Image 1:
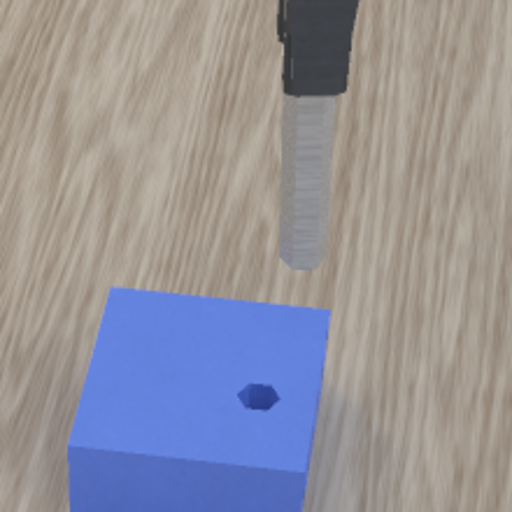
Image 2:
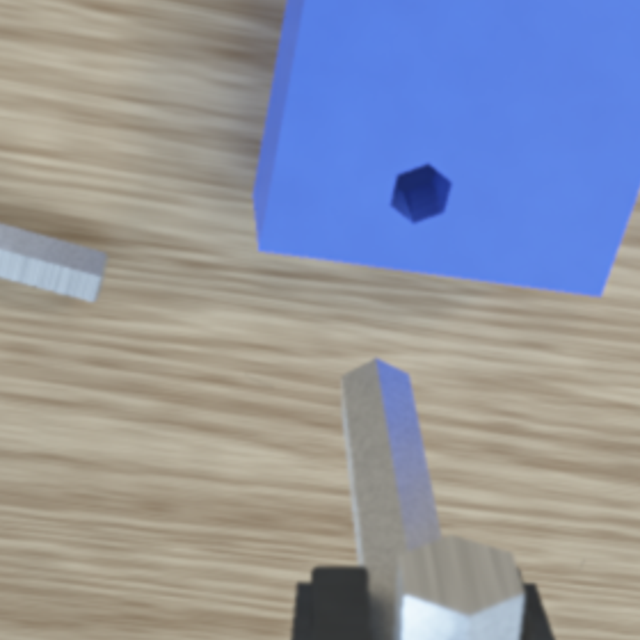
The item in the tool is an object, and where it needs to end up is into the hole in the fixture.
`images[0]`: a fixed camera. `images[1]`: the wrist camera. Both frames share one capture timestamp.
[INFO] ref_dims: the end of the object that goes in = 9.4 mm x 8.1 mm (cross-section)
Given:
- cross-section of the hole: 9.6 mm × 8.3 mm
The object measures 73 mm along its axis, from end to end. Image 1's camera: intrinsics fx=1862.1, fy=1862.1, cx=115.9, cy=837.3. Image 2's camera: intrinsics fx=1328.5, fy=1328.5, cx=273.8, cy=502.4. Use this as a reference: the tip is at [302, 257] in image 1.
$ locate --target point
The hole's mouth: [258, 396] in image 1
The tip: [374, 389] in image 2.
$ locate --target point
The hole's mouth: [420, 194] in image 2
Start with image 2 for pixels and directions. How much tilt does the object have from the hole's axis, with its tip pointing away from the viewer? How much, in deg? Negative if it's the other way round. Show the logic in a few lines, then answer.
If it were straight, the object would be seen about 33° from end-on
It's seen about 30° from end-on
Its tail end leans 33 - 30 = 3° toward the viewer, so its tip points away from the viewer
So: 3
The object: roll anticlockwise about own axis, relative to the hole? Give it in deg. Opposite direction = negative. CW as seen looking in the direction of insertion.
11
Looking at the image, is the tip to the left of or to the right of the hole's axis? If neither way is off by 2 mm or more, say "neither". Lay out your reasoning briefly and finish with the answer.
Tip at [374, 389], hole at [420, 194]
Gap along the axis ≈ 44.7 mm
Pushed straight in, it lands at [339, 229]
Its miss has a component of 88.1 px to the left
Scale that way ≈ 6.81 px/mm
Offset = 88.1 / 6.81 = 12.9 mm
So: left
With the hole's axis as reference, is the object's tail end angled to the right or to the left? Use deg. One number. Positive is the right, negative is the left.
-2
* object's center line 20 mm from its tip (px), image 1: [306, 170]
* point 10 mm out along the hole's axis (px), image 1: [261, 360]
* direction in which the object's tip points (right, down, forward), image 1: [0.05, 0.56, 0.83]
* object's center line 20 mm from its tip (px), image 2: [388, 479]
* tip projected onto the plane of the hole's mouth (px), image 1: [286, 433]
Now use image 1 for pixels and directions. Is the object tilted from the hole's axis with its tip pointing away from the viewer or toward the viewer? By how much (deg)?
away, 3°
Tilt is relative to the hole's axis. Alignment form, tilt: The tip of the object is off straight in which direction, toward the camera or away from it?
The tip is off straight by 3° away from the camera.
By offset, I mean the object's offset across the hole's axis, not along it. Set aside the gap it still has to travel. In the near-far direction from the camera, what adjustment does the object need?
Move it farther from the camera.
